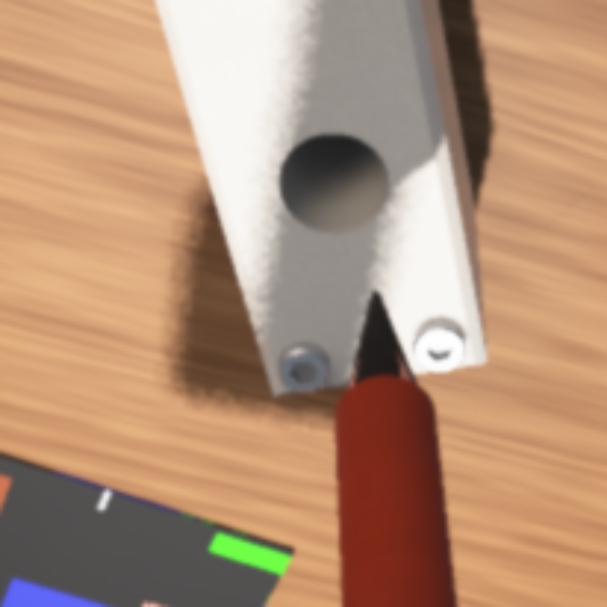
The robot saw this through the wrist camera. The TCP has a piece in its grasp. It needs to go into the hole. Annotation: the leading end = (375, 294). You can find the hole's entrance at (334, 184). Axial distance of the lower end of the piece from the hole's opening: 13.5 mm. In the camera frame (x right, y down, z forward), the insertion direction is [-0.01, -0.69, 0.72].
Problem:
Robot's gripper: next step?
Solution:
Tilt the piece's tail end 2.6 degrees to the left, pivoting on its leading end. Shift the piece 5.2 mm to the left and 6.4 mm nearer to the camera. Then slide it straight in.
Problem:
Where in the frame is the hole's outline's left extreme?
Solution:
(278, 182)
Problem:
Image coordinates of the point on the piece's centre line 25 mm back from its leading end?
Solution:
(385, 425)
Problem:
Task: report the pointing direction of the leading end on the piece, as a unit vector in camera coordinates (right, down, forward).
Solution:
[-0.06, -0.69, 0.72]
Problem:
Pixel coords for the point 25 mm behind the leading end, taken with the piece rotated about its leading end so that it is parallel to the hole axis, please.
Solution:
(374, 425)
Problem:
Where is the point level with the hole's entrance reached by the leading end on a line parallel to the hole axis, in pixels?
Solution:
(376, 233)
